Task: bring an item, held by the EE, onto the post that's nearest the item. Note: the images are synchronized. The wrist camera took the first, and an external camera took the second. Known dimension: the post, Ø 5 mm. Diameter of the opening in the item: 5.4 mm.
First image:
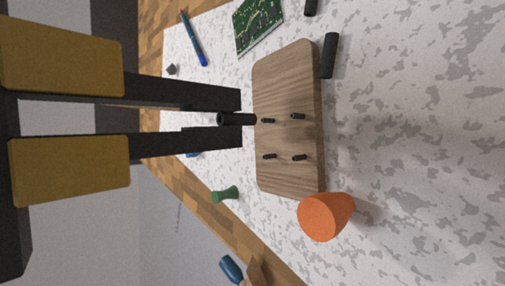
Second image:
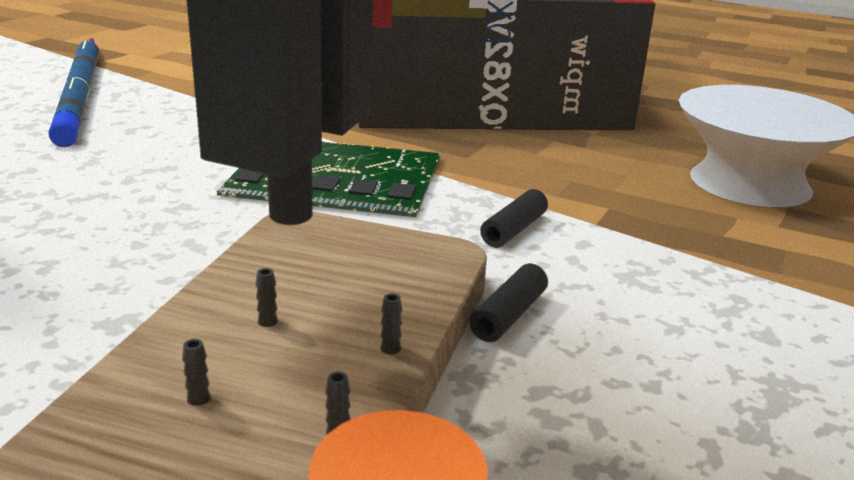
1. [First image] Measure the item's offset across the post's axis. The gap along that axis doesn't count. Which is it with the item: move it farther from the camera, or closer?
Move it farther from the camera, 7.7 mm.
